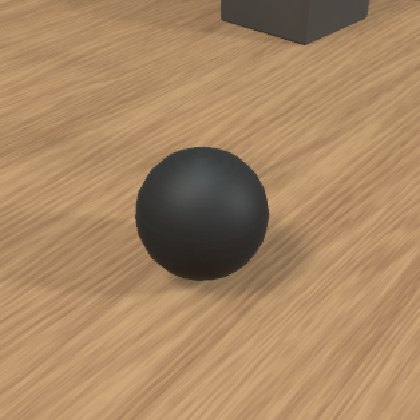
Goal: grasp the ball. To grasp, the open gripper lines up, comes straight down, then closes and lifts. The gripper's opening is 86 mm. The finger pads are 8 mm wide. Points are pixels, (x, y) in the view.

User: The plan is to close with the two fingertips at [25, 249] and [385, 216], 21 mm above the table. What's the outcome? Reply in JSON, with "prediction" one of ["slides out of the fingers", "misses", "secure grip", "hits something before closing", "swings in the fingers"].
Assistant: {"prediction": "slides out of the fingers"}
